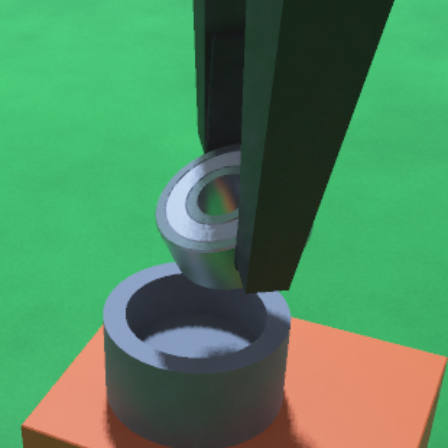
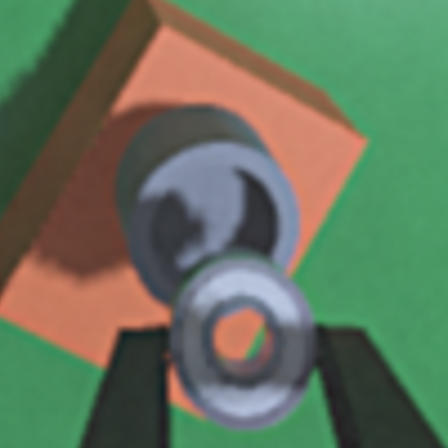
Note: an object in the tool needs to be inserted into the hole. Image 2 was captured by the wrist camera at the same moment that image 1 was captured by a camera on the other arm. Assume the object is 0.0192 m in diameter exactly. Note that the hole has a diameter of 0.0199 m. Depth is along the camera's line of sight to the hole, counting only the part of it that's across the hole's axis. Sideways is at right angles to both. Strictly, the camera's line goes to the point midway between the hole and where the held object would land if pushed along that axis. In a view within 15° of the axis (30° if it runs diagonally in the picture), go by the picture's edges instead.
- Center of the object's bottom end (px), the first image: [241, 233]
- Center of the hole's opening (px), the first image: [195, 312]
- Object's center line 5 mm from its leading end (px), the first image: [230, 207]
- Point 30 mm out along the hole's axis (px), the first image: [201, 118]
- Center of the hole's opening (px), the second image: [215, 231]
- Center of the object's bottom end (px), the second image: [237, 327]
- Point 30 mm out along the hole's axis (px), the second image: [278, 373]
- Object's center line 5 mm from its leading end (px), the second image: [240, 336]
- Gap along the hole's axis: 12.9 mm
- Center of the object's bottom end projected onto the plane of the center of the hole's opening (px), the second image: [213, 270]
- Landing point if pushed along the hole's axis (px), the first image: [237, 310]

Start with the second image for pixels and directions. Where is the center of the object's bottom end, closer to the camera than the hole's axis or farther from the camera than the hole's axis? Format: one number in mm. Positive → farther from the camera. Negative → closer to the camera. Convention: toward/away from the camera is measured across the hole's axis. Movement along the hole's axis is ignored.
5.3

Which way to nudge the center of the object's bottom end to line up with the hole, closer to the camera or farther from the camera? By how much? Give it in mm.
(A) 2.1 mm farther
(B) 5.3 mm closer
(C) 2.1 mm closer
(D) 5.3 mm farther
B

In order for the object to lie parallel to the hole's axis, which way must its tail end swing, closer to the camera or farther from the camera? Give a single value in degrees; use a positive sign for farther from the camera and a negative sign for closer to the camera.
25

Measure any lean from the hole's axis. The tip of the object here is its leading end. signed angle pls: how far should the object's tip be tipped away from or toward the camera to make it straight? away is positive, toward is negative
-25°

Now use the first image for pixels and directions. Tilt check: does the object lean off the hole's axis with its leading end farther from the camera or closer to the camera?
Farther
